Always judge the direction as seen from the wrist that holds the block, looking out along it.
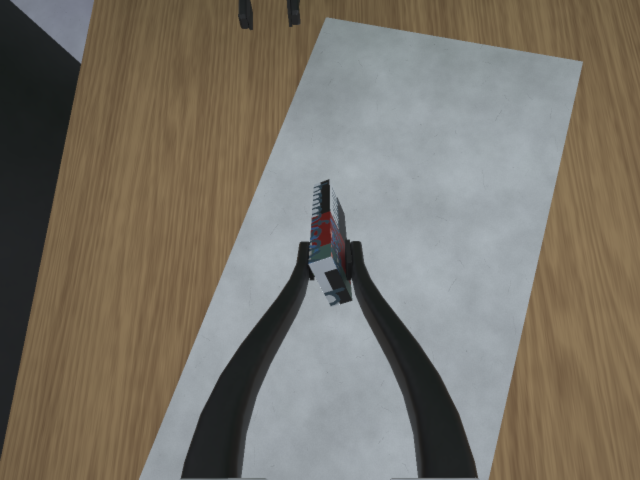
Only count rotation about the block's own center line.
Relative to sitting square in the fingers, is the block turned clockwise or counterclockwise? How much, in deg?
Counterclockwise, 21°

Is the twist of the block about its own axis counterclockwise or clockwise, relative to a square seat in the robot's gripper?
Counterclockwise

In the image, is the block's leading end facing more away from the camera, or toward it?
Away
